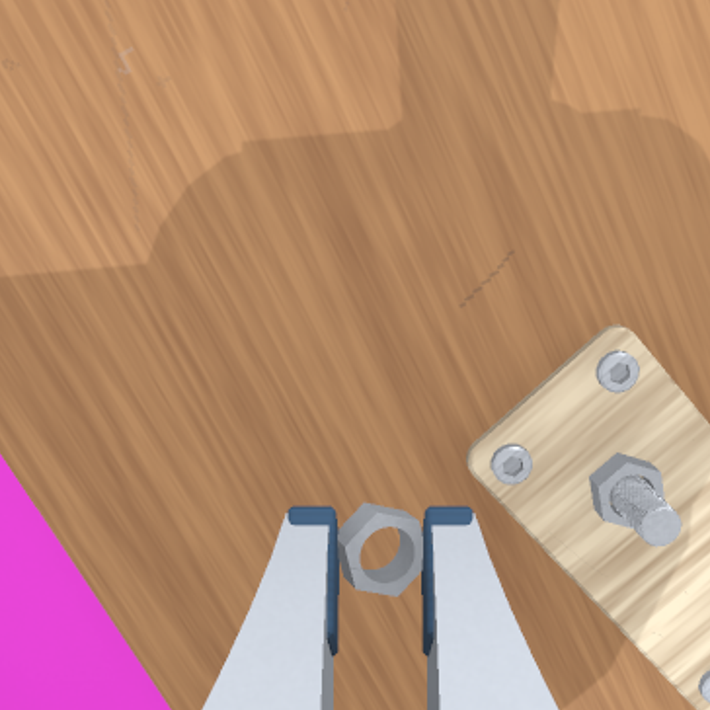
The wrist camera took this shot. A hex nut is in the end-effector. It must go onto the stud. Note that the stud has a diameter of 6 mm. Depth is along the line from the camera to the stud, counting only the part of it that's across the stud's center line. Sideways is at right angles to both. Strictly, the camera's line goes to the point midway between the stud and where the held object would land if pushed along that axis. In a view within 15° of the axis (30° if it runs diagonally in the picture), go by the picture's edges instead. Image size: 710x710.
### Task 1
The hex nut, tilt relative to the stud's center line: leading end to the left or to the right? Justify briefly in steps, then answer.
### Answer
Leading end at (373, 543)
10 mm back along its center line: (402, 567)
If it were straight, that would be at (380, 577)
The difference has a component of 22.9 px to the right
At about 8.69 px/mm, that's 22.9 / 8.69 = 2.6 mm
Its rear end leans asin(2.6 / 10) = 15° that way, so its leading end points to the left
=> Left
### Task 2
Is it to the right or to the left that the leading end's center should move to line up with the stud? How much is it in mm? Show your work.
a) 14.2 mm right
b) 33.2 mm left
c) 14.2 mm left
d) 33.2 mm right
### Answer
Leading end at (373, 543), stud at (661, 527)
Gap along the axis ≈ 9.7 mm
Pushed straight on, it lands at (367, 514)
Its miss has a component of 246.5 px to the left
Scale that way ≈ 7.42 px/mm
Offset = 246.5 / 7.42 = 33.2 mm
=> d
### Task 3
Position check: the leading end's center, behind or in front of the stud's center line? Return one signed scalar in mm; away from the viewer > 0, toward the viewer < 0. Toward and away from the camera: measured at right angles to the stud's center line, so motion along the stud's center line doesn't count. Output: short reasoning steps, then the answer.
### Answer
Leading end at (373, 543), stud at (661, 527)
Gap along the axis ≈ 9.7 mm
Pushed straight on, it lands at (367, 514)
Its miss has a component of 157.5 px toward the viewer
Scale that way ≈ 6.72 px/mm
Offset = 157.5 / 6.72 = 23.4 mm
=> -23.4
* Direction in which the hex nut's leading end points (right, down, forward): [-0.33, -0.20, 0.92]
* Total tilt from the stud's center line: 15 degrees
